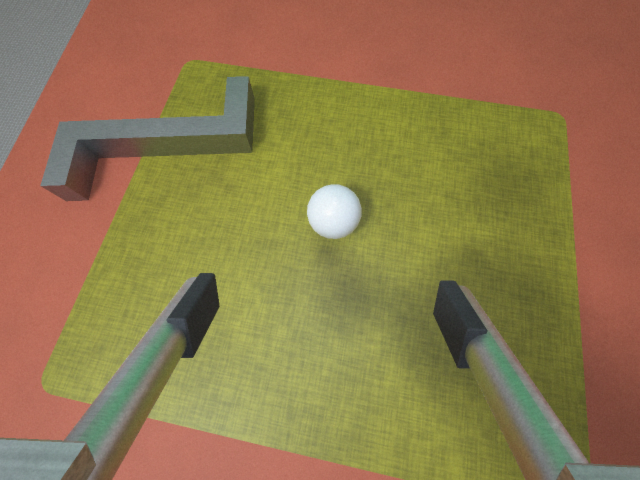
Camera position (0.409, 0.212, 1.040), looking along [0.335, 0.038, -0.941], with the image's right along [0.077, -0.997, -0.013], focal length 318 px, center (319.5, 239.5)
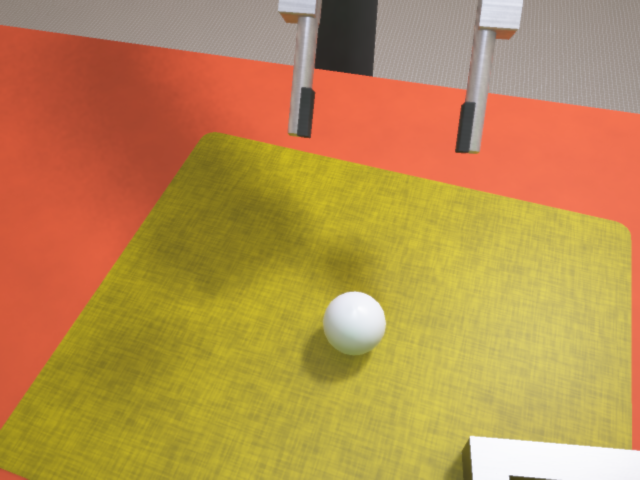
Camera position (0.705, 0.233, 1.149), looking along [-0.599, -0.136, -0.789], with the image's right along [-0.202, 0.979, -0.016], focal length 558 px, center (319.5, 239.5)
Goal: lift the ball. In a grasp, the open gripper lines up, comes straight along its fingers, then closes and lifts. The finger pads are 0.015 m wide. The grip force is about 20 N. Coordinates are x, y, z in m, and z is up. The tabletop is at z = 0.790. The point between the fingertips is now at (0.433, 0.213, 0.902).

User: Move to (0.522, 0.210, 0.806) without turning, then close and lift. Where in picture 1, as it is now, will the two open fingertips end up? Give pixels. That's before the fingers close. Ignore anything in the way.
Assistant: (279, 205) and (396, 208)

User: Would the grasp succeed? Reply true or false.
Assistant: true
